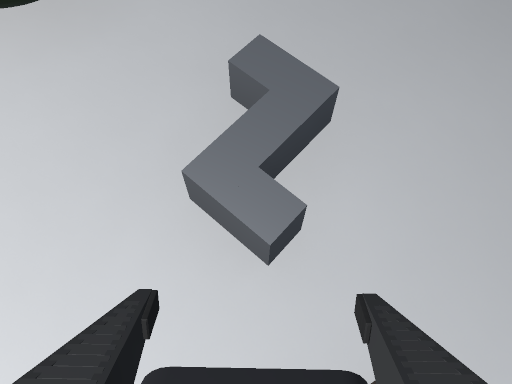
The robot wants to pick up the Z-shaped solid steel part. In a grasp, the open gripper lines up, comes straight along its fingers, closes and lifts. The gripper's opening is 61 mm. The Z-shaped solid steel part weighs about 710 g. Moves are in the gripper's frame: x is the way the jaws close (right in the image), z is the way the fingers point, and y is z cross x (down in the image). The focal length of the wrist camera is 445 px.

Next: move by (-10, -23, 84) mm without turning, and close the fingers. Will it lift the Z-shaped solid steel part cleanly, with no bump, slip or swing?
No.

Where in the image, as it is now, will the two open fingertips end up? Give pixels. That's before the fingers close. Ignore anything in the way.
(172, 144) and (304, 147)

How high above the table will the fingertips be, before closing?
21 mm
